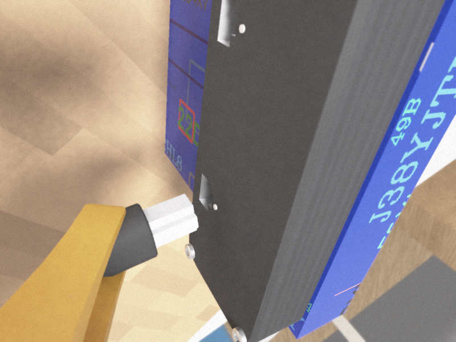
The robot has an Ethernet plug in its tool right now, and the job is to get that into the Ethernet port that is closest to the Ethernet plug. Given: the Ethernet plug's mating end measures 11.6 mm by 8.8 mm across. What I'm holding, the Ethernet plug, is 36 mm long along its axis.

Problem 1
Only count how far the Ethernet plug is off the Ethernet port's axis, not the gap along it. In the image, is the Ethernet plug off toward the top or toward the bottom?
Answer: Bottom

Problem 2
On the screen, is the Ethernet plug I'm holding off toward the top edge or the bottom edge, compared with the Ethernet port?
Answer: bottom

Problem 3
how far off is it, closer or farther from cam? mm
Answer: closer, 6.4 mm

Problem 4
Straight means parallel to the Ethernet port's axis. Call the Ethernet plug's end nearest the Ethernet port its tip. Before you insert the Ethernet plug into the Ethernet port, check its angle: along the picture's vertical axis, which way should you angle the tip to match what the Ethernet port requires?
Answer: Down

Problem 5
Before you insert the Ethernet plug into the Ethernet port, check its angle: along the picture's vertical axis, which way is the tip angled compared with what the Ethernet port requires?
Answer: Up

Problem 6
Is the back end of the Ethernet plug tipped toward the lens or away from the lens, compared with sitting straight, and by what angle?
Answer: Away from the lens, 7.9°
